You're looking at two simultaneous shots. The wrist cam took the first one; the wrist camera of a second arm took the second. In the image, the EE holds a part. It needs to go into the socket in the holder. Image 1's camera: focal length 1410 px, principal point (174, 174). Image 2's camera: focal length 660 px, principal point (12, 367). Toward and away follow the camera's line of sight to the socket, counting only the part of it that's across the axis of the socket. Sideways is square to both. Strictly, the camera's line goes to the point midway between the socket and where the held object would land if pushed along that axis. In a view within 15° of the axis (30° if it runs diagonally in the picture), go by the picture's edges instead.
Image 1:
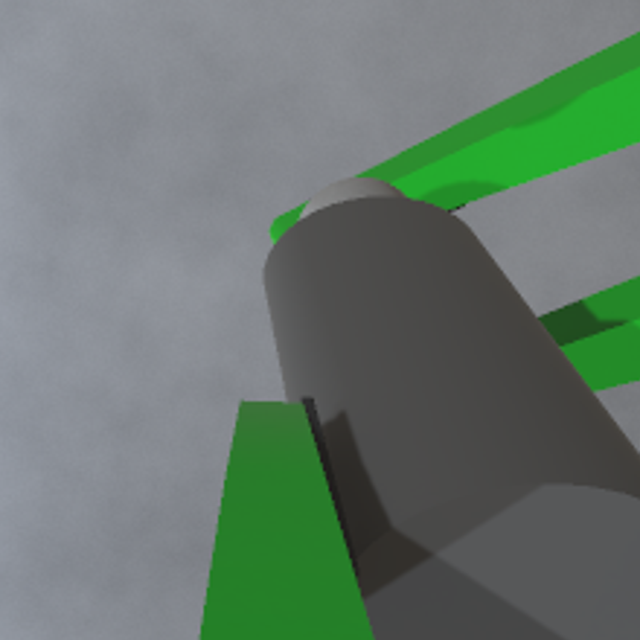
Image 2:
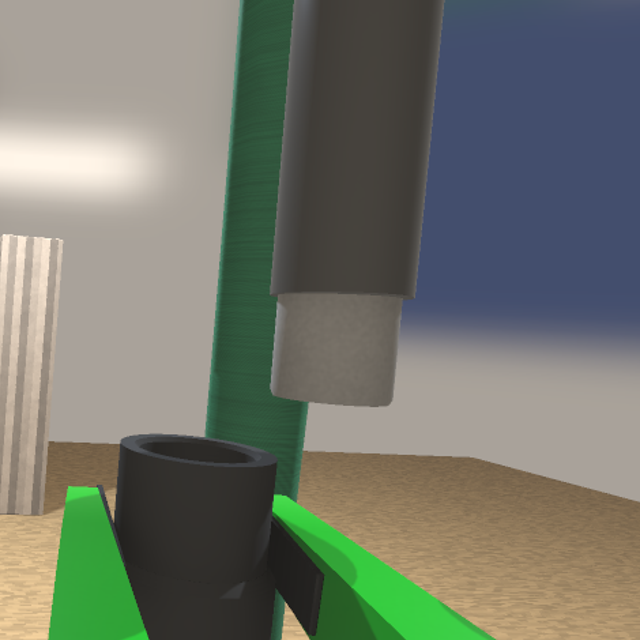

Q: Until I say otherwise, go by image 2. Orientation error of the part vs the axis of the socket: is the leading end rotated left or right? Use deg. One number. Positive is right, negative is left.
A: 1
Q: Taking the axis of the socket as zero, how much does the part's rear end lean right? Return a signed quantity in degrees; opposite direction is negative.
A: -1
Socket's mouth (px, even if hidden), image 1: (384, 343)
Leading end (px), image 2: (328, 399)
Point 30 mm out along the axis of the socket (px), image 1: (423, 431)
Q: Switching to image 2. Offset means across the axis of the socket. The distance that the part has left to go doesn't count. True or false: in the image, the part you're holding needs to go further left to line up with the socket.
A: True
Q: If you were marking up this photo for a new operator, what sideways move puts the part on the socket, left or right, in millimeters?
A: Left, 17 mm
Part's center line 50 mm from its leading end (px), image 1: (426, 386)
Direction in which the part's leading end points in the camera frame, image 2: [-0.05, 1.00, 0.07]
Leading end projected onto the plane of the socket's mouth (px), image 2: (322, 458)
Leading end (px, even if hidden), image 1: (357, 236)
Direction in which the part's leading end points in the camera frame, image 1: [0.00, -0.23, 0.97]
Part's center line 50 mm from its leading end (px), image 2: (361, 41)
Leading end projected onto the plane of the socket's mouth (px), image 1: (349, 219)
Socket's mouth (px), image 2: (196, 448)
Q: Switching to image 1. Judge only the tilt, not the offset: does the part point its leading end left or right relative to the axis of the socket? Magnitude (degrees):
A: Right, 1 degree
